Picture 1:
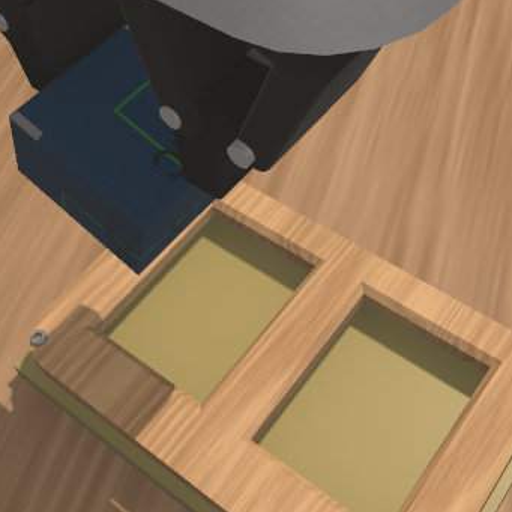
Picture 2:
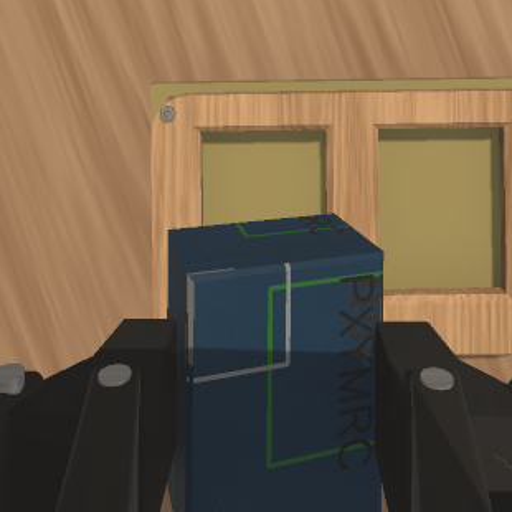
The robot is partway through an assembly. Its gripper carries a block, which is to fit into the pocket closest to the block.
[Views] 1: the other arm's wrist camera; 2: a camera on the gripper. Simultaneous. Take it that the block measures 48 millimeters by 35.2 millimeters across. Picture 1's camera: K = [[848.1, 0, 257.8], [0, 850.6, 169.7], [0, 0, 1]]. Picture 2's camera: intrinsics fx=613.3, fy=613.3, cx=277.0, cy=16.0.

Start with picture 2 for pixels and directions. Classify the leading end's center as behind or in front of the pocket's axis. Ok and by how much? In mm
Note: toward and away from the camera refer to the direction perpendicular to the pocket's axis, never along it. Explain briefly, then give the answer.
Picture 2: leading end at [252, 336], pocket at [264, 215]
Picture 1: leading end at [154, 153], pocket at [206, 292]
Let g be the gap along the axis, d the offset away from picture 2's camera, and s the offset to the right in picture 2
s ≈ -0.5 mm
In picture 2 it looks 23.7 mm out along the axis: 0.31 g + 0.95 d = 23.7
In picture 1 it looks 33.0 mm out along the axis: 0.54 g - 0.45 d - 0.71 s = 33.0
Solving: g = 63.9 mm, d = 4.1 mm
Answer: 4.1 mm behind

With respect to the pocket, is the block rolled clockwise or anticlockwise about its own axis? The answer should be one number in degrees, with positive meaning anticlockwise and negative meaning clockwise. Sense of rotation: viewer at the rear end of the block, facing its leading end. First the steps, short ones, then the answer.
Across its leading end, its midline runs from [170, 349] to [327, 324]
Matched to the pocket, that would run from [170, 351] to [327, 322]
So it's rolled about 1° clockwise
Answer: -1

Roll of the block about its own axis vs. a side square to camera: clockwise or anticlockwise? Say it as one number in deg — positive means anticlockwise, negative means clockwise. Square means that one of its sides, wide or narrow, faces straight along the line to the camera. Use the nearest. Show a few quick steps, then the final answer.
Across its leading end, its midline runs from [170, 349] to [327, 324]
Square to the camera, that would run from [180, 387] to [319, 288]
So it's rolled about 28° clockwise
Answer: -28

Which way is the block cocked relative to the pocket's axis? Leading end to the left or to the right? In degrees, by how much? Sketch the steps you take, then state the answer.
Leading end at [252, 336]
20 mm back along its center line: [283, 393]
If it were straight, that would be at [247, 396]
The difference has a component of 35.9 px to the right
At about 5.75 px/mm, that's 35.9 / 5.75 = 6.2 mm
Its rear end leans asin(6.2 / 20) = 18° that way, so its leading end points to the left
Answer: 18° left
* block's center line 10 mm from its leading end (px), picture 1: [157, 130]
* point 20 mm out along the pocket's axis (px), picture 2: [262, 239]
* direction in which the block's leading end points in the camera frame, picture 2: [-0.31, 0.00, 0.95]
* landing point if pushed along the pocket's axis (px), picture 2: [261, 229]
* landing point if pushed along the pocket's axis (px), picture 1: [194, 301]

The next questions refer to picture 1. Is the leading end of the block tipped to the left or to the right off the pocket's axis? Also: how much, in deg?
11° left

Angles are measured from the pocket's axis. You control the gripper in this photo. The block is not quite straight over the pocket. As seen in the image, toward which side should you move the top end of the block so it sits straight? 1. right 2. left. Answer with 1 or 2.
2

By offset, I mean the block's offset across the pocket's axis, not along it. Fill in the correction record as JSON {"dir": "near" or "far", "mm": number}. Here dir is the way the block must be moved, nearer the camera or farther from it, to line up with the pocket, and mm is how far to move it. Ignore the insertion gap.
{"dir": "far", "mm": 1.8}
